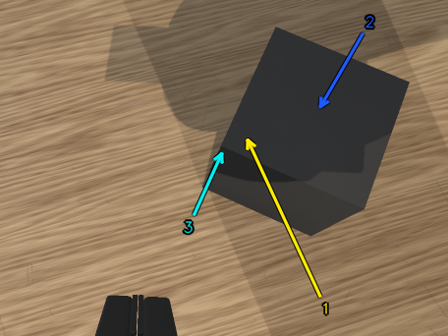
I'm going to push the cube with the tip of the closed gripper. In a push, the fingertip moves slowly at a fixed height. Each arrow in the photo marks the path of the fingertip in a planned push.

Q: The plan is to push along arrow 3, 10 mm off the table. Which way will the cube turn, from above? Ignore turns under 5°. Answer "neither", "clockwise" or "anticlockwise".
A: clockwise

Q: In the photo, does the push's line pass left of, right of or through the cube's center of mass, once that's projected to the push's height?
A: Left of it

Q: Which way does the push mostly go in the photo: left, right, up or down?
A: up
